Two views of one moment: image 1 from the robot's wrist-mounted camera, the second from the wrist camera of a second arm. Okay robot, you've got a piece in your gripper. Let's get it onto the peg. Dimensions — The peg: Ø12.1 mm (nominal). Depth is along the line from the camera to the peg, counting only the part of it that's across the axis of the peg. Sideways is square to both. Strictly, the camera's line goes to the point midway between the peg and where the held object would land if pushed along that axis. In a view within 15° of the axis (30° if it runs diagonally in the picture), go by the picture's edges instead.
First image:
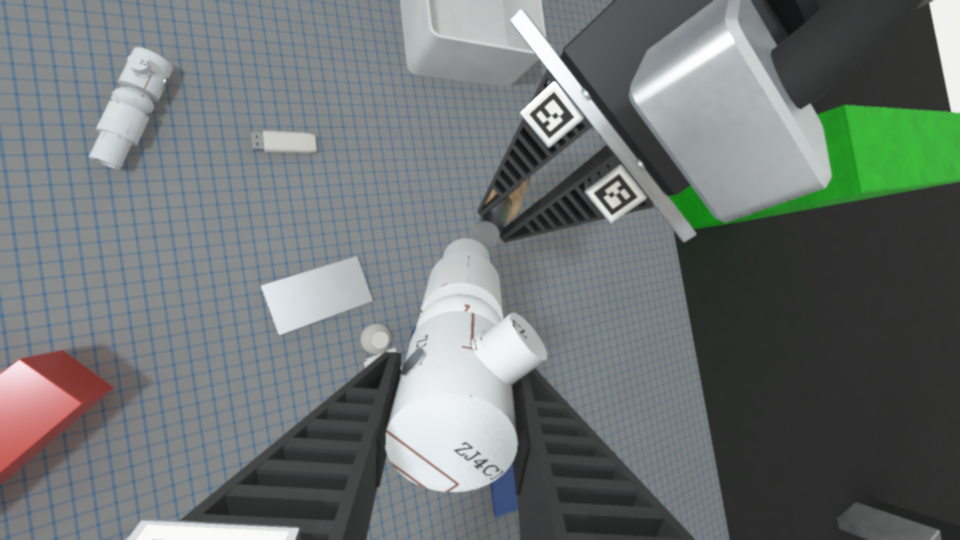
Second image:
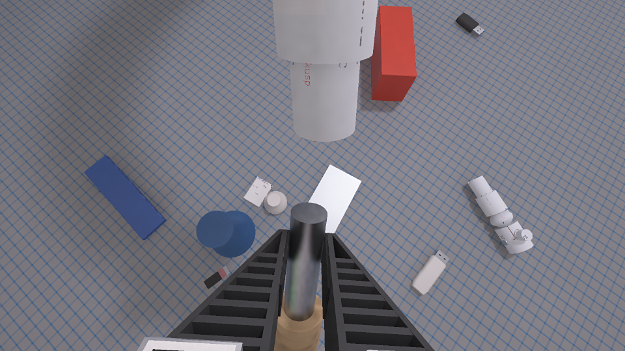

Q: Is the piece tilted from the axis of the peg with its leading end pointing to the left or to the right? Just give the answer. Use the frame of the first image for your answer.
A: Left
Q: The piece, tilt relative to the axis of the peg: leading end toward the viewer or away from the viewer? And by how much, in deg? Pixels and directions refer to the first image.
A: Away, 6°
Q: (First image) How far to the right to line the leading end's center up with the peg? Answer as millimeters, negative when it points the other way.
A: 2.2
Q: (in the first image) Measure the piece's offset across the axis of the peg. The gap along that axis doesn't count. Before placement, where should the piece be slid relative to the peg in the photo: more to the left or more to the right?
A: It should be slid more to the right.
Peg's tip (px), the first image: (485, 234)
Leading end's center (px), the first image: (466, 260)
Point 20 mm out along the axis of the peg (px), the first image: (476, 252)
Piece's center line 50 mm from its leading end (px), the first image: (460, 334)
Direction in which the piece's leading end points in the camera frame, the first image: [-0.01, -0.39, 0.92]
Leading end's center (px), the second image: (324, 128)
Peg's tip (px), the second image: (309, 212)
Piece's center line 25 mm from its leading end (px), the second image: (324, 32)
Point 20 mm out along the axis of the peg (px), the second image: (315, 156)
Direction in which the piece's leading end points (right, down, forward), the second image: [0.01, 0.83, 0.56]
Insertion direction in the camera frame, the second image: [-0.10, 0.90, 0.42]
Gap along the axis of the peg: 28.5 mm
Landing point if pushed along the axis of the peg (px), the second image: (314, 210)
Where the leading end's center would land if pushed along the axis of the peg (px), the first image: (480, 233)
